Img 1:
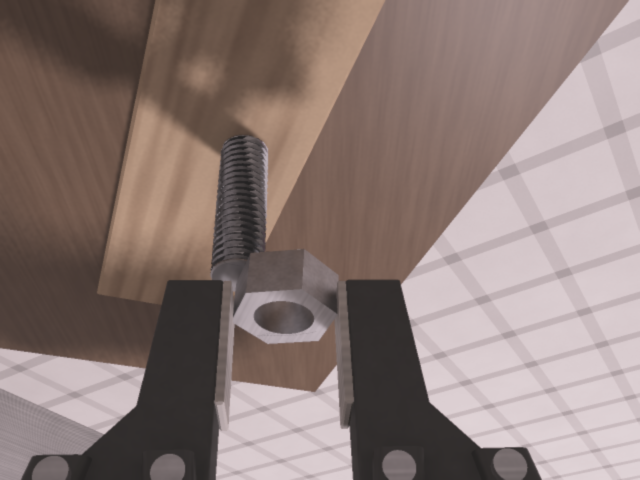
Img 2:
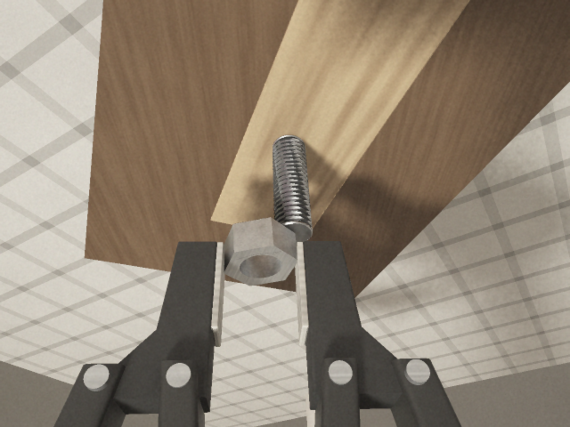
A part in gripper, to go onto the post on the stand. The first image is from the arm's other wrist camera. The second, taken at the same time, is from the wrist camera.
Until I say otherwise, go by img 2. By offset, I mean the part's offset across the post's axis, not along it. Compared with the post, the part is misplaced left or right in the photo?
Left
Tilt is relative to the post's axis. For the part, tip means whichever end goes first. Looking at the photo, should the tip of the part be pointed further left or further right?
It should be pointed further right.
